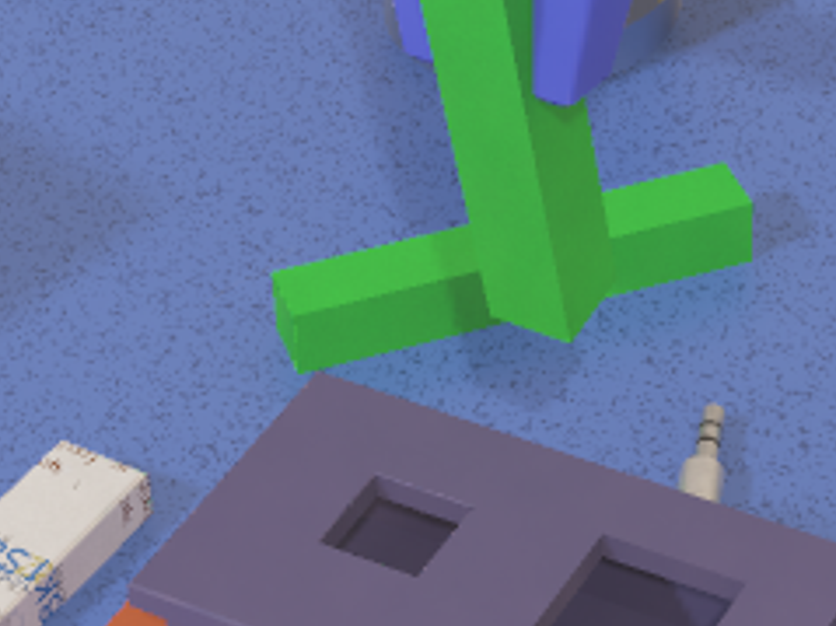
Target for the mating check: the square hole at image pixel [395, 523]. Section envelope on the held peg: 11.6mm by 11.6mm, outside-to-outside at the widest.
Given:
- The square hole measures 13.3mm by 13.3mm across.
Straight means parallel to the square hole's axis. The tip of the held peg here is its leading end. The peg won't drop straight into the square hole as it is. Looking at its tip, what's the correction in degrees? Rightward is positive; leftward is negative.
-6.8°
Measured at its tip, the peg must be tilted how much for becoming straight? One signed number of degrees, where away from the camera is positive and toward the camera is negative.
-8.5°
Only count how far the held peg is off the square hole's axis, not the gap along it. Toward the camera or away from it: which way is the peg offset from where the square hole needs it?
Away
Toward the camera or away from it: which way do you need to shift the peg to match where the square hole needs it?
Toward
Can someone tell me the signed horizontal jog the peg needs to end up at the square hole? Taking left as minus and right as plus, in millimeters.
-21 mm
